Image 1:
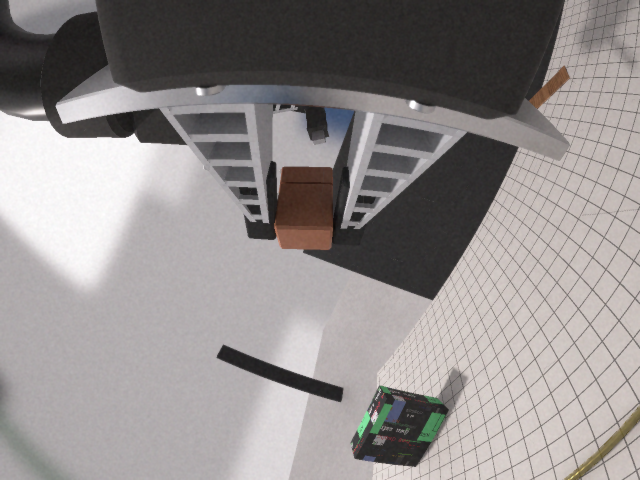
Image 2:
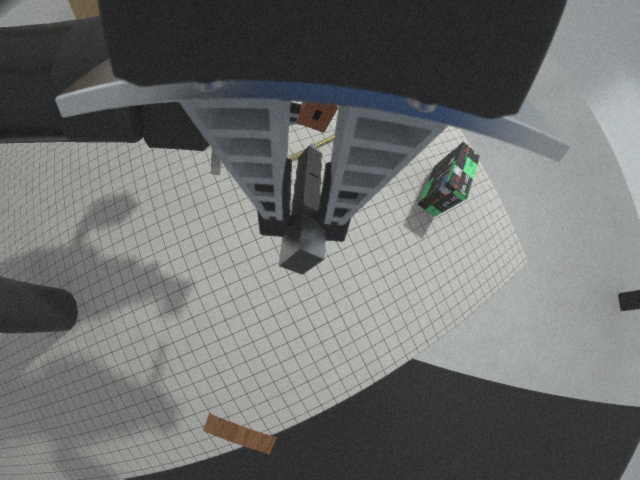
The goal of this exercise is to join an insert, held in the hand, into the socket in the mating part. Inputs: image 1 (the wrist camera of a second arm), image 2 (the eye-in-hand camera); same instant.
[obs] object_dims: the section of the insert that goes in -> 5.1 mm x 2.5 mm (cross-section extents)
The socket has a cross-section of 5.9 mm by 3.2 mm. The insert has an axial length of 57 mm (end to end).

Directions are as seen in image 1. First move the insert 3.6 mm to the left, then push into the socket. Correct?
No. Tilt the insert's rear end 5 degrees to the right, pivoting on its leading end. Roll it 13 degrees anticlockwise, as seen from its rear end. Then make that move, and push it straight in.

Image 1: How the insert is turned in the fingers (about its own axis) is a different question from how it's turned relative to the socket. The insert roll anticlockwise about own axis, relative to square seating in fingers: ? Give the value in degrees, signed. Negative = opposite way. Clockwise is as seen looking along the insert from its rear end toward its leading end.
-30
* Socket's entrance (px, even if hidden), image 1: (307, 180)
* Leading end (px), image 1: (319, 141)
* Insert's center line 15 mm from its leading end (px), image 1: (316, 119)
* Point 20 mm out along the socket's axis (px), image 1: (310, 143)
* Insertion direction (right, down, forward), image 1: [-0.02, 0.88, -0.47]
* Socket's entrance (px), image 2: (317, 115)
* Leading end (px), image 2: (310, 148)
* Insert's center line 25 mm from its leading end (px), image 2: (307, 187)
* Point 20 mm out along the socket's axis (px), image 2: (313, 140)
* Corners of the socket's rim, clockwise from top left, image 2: (316, 109), (322, 111), (317, 120), (311, 118)
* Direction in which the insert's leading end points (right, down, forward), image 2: [0.03, -0.81, 0.59]
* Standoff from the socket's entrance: 21.0 mm
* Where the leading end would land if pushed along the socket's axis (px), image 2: (314, 120)
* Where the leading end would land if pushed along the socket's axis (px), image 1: (317, 181)

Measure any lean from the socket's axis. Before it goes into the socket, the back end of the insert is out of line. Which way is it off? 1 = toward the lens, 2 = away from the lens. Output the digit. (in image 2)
1

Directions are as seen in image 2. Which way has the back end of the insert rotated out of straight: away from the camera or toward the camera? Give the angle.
Toward the camera, 5°

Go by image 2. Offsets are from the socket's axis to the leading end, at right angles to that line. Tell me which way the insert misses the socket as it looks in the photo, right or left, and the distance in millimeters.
Left, 0.8 millimeters

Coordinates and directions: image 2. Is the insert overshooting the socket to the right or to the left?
left
